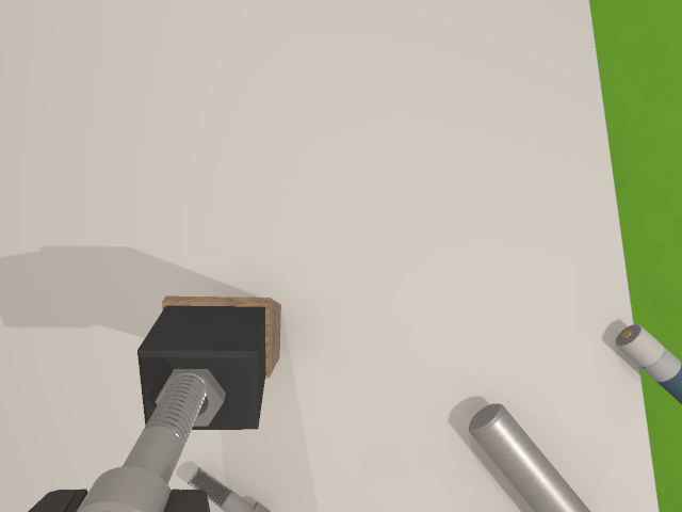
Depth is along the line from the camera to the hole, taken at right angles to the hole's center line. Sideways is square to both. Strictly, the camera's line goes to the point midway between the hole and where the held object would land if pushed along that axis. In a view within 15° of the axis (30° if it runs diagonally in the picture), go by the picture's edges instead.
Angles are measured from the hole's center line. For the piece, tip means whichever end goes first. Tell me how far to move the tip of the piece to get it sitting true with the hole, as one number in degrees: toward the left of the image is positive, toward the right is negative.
4°

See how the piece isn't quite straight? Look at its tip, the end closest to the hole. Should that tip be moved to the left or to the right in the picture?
Left

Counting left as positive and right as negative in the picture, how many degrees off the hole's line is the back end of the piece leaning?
4°

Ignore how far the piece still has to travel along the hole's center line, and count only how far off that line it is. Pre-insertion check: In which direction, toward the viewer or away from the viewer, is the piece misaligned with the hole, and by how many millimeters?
Toward the viewer, 13.7 mm

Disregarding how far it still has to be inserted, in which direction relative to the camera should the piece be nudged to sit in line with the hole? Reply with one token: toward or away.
away

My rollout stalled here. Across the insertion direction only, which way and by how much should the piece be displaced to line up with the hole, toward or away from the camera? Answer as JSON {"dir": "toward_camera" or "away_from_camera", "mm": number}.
{"dir": "away_from_camera", "mm": 13.7}
